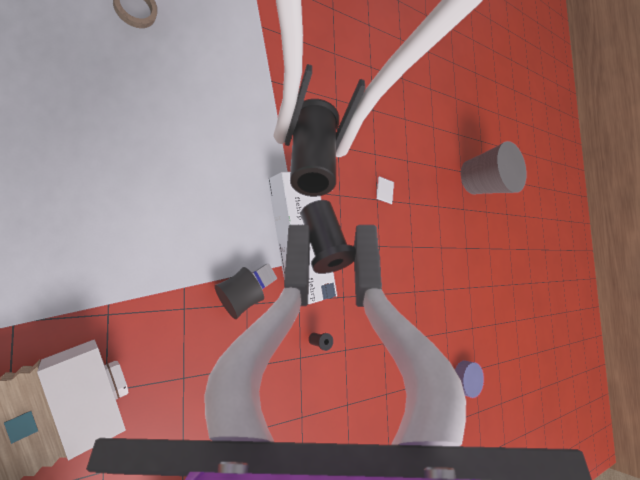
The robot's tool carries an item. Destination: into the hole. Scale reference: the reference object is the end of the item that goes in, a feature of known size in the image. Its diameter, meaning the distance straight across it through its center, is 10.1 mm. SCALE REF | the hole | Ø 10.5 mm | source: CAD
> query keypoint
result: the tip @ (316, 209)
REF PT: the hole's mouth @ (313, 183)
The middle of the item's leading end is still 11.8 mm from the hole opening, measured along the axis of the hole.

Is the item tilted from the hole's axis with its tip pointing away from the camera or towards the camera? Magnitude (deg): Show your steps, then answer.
Tip at (316, 209)
10 mm back along its center line: (326, 237)
If it were straight, that would be at (315, 237)
The difference has a component of 1.3 px away from the camera
At about 1.81 px/mm, that's 1.3 / 1.81 = 0.7 mm
Its back end leans asin(0.7 / 10) = 4° that way, so its tip points towards the camera
=> 4° towards
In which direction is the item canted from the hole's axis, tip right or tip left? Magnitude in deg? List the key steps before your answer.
Tip at (316, 209)
10 mm back along its center line: (326, 237)
If it were straight, that would be at (315, 237)
The difference has a component of 10.7 px right
At about 3.39 px/mm, that's 10.7 / 3.39 = 3.2 mm
Its back end leans asin(3.2 / 10) = 19° that way, so its tip points left
=> 19° left
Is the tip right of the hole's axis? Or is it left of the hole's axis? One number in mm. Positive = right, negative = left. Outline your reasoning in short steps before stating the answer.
Tip at (316, 209), hole at (313, 183)
Gap along the axis ≈ 11.8 mm
Pushed straight in, it lands at (316, 180)
Its miss has a component of 3.5 px right
Scale that way ≈ 3.06 px/mm
Offset = 3.5 / 3.06 = 1.1 mm
=> 1.1
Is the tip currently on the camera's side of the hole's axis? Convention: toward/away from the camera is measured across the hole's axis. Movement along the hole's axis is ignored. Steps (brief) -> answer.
Tip at (316, 209), hole at (313, 183)
Gap along the axis ≈ 11.8 mm
Pushed straight in, it lands at (316, 180)
Its miss has a component of 2.7 px towards the camera
Scale that way ≈ 2.02 px/mm
Offset = 2.7 / 2.02 = 1.3 mm
=> Yes
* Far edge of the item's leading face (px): (315, 218)
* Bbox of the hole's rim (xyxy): [297, 172, 329, 193]
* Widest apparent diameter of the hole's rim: 32 px
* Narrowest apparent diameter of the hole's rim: 21 px
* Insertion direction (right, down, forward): [0.02, -0.84, 0.54]
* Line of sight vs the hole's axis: 50°
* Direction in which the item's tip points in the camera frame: [-0.30, -0.84, 0.45]
